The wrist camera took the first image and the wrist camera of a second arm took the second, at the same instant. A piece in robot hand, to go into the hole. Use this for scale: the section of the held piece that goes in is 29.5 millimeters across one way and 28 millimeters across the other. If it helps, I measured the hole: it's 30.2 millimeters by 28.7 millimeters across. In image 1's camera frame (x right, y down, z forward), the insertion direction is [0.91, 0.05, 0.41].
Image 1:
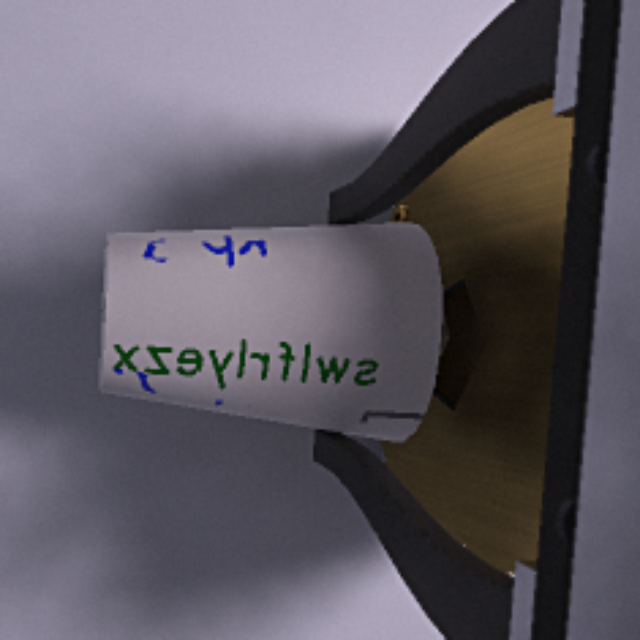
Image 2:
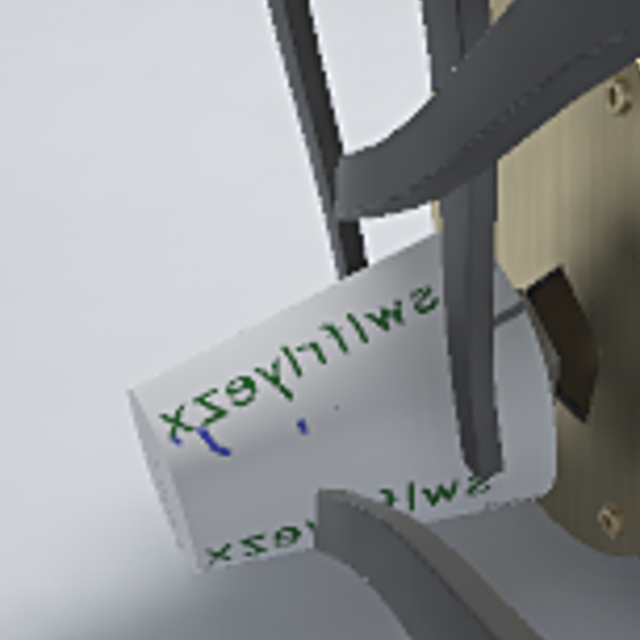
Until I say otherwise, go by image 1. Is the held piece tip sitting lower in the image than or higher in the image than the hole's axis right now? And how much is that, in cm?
0.20 cm higher
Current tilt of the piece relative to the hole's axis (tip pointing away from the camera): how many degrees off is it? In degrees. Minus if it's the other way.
-6
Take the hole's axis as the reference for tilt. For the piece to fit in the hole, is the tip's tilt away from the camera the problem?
No
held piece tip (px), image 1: [425, 334]
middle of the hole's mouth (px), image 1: [447, 344]
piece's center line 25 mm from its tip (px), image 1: [330, 328]
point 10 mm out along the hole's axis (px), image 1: [412, 341]
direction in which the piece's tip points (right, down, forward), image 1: [0.95, 0.04, 0.32]
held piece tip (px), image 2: [529, 349]
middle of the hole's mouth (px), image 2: [561, 343]
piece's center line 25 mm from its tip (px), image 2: [415, 390]
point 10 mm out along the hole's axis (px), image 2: [516, 354]
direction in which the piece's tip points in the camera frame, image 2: [0.91, -0.33, 0.24]
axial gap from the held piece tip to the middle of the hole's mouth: 0.61 cm
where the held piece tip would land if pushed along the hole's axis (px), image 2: [556, 342]
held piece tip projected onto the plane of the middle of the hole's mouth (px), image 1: [446, 336]
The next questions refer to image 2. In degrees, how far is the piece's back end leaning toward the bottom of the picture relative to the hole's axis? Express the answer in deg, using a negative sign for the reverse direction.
5
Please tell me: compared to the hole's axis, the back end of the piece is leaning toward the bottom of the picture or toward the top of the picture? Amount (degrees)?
5° down
